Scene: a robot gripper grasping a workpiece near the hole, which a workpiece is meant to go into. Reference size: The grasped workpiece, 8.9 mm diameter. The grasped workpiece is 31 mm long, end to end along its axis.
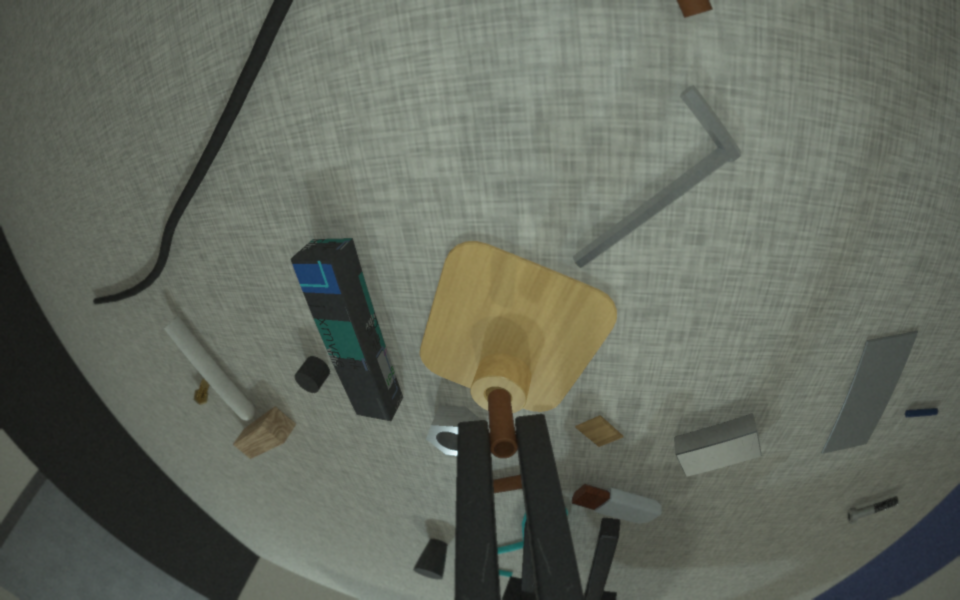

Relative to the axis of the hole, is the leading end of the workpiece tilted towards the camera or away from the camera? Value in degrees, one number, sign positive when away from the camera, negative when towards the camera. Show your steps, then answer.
If it were straight, the workpiece would be seen about 51° from end-on
It's seen about 33° from end-on
Its rear end leans 51 - 33 = 18° towards the camera, so its leading end points away from the camera
=> 18

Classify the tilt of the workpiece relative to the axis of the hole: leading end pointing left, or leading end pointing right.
left

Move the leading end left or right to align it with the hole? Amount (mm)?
0.6 mm left

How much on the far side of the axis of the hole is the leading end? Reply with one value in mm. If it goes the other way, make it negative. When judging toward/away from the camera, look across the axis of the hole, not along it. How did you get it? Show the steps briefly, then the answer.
Leading end at (499, 398), hole at (497, 396)
Gap along the axis ≈ 7.5 mm
Pushed straight in, it lands at (502, 384)
Its miss has a component of 12.7 px towards the camera
Scale that way ≈ 1.58 px/mm
Offset = 12.7 / 1.58 = 8.0 mm
=> -8.0

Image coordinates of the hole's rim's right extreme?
(510, 399)

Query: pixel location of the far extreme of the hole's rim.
(495, 404)

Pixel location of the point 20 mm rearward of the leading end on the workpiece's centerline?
(502, 429)

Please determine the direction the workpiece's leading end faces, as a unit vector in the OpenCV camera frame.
[-0.01, -0.34, 0.94]

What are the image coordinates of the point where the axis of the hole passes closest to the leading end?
(494, 410)

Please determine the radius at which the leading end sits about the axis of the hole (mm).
8.1
